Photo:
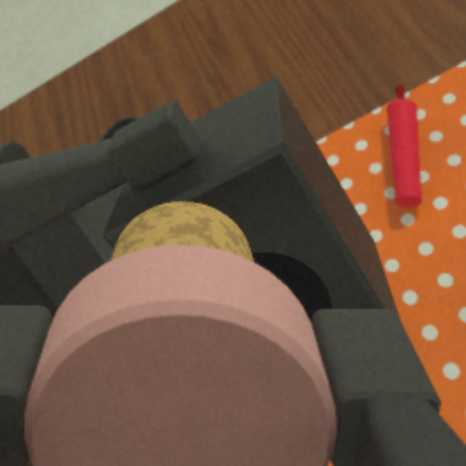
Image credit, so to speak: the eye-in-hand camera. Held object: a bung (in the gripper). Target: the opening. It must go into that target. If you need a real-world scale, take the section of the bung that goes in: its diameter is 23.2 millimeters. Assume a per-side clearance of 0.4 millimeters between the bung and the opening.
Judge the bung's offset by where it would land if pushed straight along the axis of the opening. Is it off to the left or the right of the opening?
left
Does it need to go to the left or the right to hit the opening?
right
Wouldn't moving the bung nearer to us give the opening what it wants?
No
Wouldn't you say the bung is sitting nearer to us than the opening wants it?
Yes
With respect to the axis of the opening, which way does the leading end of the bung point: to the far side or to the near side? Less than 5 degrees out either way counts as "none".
none
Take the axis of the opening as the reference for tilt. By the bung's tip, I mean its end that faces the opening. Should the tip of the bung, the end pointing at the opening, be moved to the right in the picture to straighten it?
Yes
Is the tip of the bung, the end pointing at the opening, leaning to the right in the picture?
No
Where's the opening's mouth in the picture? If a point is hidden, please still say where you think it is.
x=265, y=309
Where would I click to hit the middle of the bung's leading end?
x=182, y=264
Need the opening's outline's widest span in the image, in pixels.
132
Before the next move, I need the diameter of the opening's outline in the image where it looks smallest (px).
111
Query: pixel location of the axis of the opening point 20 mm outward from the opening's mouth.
x=267, y=390
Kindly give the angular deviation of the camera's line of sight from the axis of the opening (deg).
36.2
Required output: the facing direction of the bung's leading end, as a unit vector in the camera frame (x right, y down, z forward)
[0.00, -0.29, 0.96]
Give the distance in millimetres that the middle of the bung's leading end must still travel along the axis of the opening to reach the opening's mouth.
17 mm
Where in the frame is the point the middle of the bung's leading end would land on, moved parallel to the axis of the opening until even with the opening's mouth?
x=192, y=211
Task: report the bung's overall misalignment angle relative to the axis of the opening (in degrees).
5.8
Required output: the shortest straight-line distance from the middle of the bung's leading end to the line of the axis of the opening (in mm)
23
